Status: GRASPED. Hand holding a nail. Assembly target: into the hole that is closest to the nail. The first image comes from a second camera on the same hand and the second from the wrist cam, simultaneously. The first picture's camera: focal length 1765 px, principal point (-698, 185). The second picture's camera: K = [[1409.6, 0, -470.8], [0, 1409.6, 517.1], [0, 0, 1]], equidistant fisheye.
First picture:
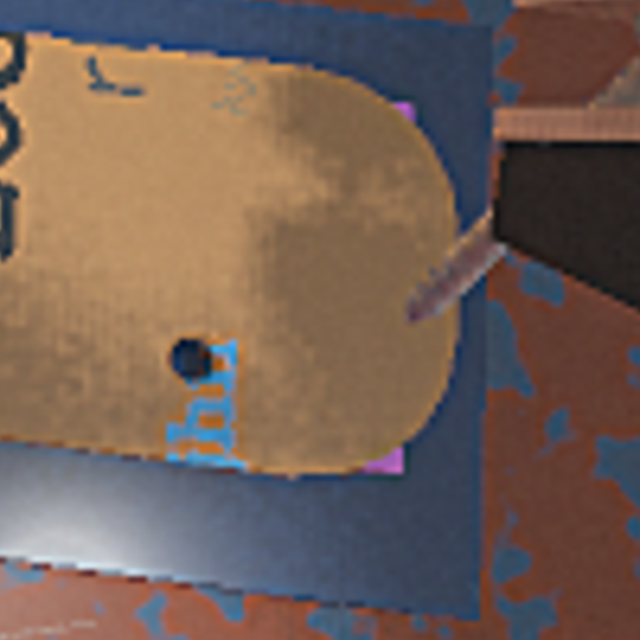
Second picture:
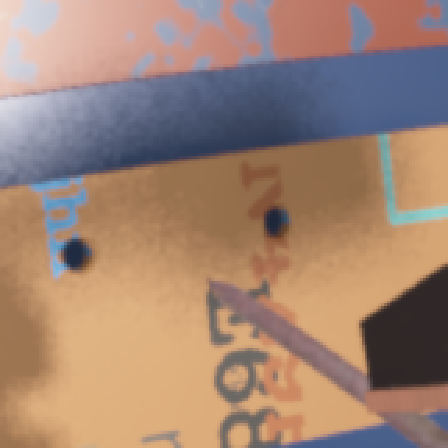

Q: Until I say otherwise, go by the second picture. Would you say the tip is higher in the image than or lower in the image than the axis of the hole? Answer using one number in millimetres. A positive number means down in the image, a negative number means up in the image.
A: 0
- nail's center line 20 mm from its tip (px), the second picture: (308, 350)
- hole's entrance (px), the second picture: (78, 255)

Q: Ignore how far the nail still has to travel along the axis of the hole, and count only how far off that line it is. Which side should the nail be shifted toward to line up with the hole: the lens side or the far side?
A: the lens side

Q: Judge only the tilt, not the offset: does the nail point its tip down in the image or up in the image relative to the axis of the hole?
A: up

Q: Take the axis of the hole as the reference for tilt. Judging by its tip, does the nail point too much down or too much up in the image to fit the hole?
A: up
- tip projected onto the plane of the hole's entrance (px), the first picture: (188, 358)
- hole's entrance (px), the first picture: (194, 359)
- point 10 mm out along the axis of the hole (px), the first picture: (238, 352)
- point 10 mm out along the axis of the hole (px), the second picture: (104, 260)
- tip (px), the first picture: (405, 322)
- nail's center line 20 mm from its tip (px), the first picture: (511, 215)
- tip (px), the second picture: (207, 281)
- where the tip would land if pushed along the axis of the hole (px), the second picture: (82, 254)

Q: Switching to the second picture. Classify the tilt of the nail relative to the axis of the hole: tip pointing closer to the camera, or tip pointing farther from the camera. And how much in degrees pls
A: 14° closer
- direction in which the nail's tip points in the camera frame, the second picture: [-0.19, -0.50, 0.84]

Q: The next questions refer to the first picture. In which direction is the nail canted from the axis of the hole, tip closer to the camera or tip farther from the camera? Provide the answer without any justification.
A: farther

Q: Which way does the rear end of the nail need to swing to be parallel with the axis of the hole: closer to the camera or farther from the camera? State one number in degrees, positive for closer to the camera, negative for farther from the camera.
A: -3
